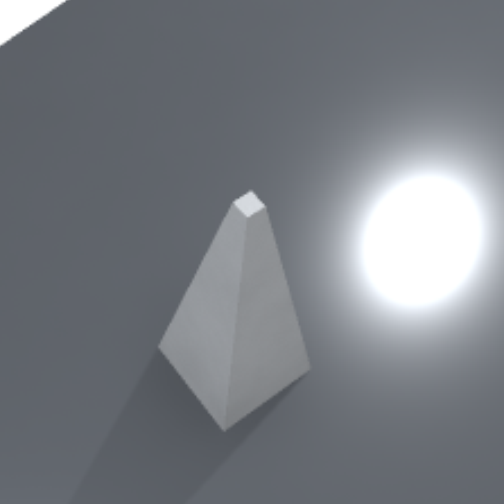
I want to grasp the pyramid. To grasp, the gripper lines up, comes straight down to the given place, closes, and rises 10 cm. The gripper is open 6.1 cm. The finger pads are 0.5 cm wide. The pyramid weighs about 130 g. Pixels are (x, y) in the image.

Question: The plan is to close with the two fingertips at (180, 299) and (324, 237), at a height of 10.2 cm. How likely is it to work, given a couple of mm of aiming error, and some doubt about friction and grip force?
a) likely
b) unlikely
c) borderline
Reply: c
